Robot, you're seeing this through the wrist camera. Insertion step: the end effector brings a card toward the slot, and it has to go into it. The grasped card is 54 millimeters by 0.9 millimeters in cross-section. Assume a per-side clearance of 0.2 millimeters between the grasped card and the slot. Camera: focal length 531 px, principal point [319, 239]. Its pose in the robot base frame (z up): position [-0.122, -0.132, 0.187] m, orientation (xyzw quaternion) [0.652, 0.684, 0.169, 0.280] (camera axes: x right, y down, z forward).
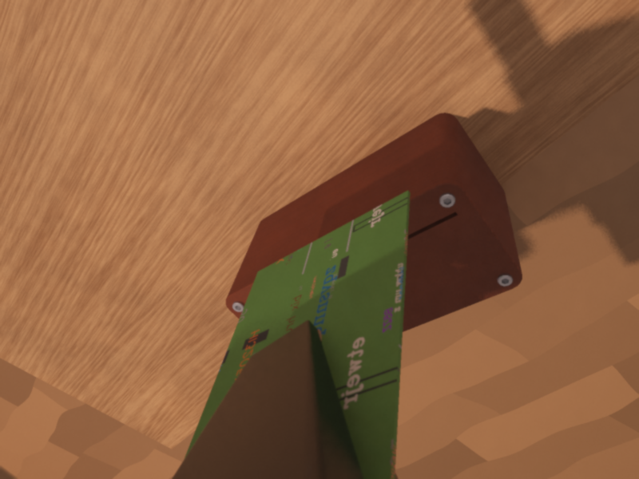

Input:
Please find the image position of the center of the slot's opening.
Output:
[381, 250]
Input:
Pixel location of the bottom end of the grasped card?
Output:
[327, 235]
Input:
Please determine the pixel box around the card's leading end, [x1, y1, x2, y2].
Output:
[261, 192, 405, 271]
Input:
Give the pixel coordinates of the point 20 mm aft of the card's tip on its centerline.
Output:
[315, 281]
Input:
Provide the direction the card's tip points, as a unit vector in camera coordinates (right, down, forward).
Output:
[0.16, -0.60, 0.79]
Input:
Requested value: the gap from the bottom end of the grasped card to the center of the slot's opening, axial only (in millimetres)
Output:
17.6
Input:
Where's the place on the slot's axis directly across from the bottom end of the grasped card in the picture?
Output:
[377, 286]
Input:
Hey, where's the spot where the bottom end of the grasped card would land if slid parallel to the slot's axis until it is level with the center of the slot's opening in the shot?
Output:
[336, 201]
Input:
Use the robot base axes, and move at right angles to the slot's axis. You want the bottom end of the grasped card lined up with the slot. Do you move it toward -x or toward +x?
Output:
+x
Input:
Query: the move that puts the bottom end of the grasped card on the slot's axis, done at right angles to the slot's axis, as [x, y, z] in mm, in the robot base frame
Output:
[17.4, 15.1, 0.0]
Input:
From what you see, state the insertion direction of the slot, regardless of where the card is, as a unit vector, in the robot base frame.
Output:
[0.00, 0.00, -1.00]
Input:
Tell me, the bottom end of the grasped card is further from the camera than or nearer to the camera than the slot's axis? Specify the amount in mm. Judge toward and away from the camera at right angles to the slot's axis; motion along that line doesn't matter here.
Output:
15.7 mm nearer
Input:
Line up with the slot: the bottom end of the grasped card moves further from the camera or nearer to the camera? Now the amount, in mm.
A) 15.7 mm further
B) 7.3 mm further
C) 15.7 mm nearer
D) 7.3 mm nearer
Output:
A
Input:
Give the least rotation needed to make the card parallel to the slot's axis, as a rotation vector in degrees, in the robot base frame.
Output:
[0, 0, 0]
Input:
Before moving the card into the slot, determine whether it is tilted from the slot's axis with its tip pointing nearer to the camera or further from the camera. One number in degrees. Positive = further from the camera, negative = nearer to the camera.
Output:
0
